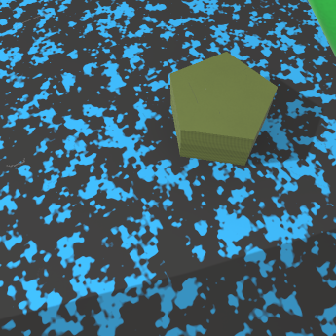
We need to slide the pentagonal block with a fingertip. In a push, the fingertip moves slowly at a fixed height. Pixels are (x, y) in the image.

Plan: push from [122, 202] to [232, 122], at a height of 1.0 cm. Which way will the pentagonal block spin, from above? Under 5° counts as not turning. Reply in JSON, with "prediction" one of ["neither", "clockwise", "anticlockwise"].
{"prediction": "anticlockwise"}
